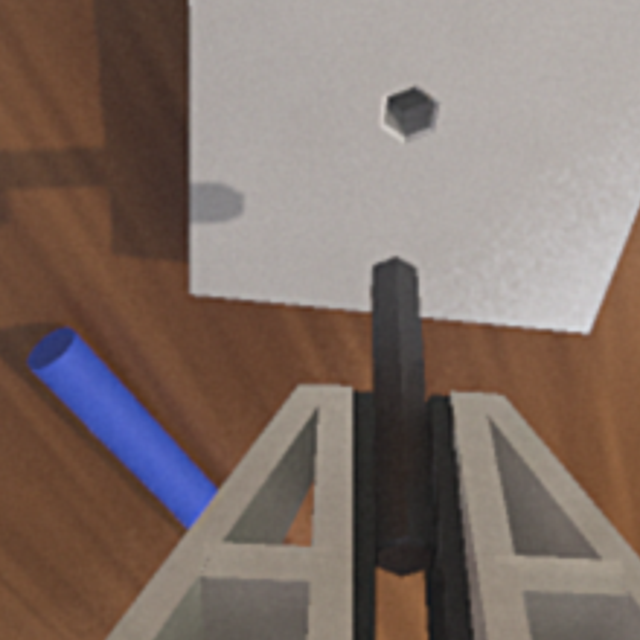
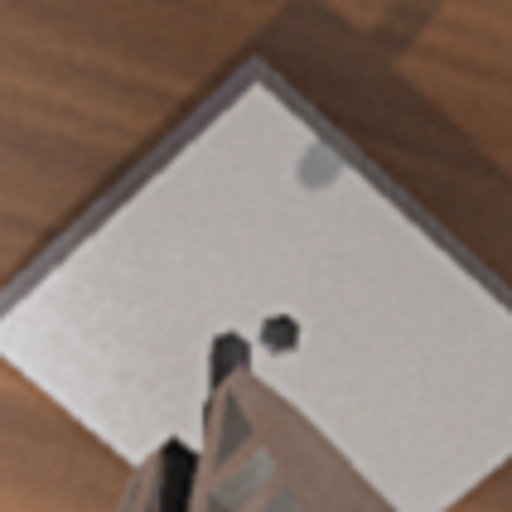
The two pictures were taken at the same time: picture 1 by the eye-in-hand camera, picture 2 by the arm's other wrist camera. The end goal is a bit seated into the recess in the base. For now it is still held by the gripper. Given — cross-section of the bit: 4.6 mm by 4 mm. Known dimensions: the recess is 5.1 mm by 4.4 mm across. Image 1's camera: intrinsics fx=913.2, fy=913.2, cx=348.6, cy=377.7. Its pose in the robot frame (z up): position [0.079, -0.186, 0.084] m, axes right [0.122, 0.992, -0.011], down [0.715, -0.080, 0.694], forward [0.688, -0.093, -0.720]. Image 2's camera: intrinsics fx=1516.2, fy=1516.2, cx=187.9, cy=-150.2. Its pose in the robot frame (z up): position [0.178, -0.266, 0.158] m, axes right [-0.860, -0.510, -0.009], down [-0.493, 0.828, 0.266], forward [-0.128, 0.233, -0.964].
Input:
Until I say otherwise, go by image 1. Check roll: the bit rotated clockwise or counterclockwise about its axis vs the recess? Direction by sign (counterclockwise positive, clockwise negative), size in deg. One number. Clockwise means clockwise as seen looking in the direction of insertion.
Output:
3

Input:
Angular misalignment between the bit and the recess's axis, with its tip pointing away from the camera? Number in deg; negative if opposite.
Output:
0

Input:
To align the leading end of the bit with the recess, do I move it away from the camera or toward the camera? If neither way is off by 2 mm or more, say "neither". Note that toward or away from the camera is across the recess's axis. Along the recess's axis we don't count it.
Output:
toward

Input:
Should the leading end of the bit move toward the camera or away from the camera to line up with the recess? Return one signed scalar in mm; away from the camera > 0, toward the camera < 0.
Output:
-8.6

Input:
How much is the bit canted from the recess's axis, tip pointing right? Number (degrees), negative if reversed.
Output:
0
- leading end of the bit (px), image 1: (393, 275)
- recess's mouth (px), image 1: (409, 114)
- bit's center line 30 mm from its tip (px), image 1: (404, 560)
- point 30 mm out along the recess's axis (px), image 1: (425, 330)
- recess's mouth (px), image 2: (280, 334)
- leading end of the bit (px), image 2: (229, 347)
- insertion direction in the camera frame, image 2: [0.01, -0.27, 0.96]
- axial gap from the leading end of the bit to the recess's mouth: 12.5 mm
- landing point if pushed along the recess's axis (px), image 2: (227, 282)
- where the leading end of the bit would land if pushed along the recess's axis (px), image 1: (390, 197)
